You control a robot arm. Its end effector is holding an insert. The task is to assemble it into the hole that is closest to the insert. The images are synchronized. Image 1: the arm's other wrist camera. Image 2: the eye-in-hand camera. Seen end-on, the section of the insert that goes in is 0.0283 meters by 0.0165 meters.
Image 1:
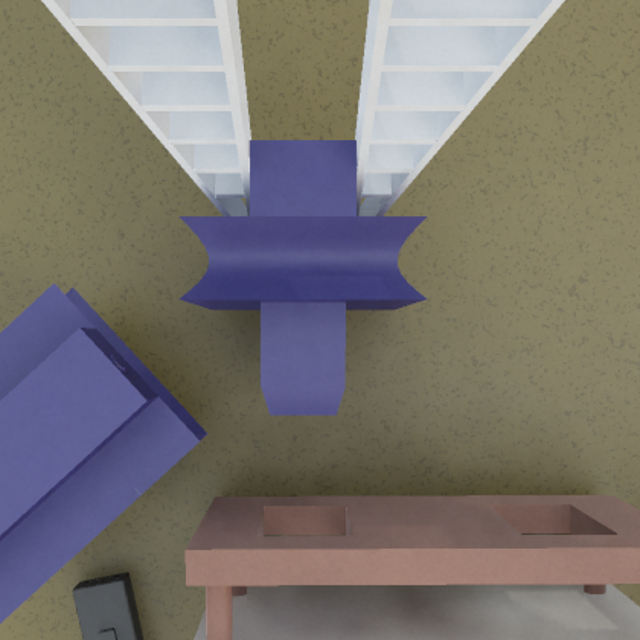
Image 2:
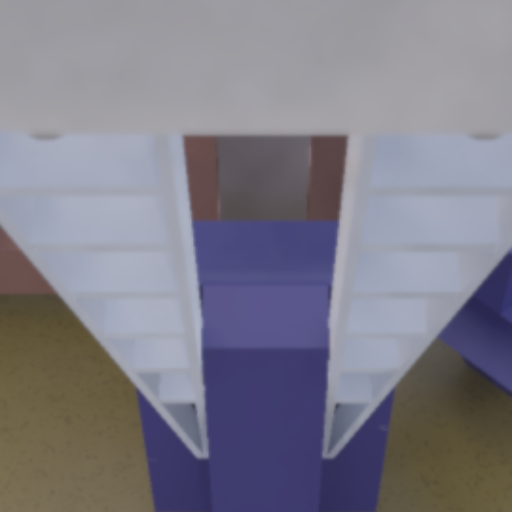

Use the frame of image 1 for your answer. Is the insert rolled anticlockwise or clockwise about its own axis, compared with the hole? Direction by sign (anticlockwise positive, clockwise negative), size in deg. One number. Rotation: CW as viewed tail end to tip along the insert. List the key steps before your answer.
Across its tip, its midline runs from [272, 410] to [334, 410]
Matched to the hole, that would run from [272, 410] to [334, 410]
So it's rolled about 0°
=> 0
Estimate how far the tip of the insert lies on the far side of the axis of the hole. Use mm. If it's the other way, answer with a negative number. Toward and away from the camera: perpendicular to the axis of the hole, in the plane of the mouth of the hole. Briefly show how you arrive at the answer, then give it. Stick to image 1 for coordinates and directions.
Image 1: tip at [303, 410], hole at [305, 519]
Image 2: tip at [265, 269], hole at [263, 188]
Let g be the gap along the axis, d the offset away from image 1's camera, and s the offset to the right in image 1
s ≈ -0.3 mm
In image 1 it looks 22.8 mm out along the axis: 0.98 g + 0.2 d = 22.8
In image 2 it looks 14.6 mm out along the axis: 0.6 g + 0.8 d = 14.6
Solving: g = 23.1 mm, d = 0.9 mm
=> 0.9
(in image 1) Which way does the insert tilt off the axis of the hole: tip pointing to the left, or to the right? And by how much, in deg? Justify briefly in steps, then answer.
Tip at [303, 410]
50 mm back along its center line: [303, 172]
If it were straight, that would be at [302, 172]
The difference has a component of 1.1 px to the right
At about 4.78 px/mm, that's 1.1 / 4.78 = 0.2 mm
Its tail end leans asin(0.2 / 50) = 0° that way
=> 0 deg
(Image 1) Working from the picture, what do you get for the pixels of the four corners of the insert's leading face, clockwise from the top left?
[274, 406], [332, 406], [336, 415], [270, 415]
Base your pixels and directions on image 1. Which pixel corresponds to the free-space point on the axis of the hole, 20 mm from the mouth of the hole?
[304, 425]
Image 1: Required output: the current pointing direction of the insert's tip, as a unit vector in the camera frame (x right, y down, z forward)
[0.00, 1.00, 0.05]
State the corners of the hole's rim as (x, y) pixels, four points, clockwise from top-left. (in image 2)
[214, 119], [312, 119], [307, 249], [220, 249]
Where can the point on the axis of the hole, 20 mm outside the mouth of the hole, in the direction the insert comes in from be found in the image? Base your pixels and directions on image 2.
[263, 255]
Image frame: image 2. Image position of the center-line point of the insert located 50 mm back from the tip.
[265, 473]
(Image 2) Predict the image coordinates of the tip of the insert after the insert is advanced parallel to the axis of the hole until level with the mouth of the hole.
[264, 192]
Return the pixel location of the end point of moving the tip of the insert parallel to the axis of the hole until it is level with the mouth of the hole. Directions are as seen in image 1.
[303, 518]
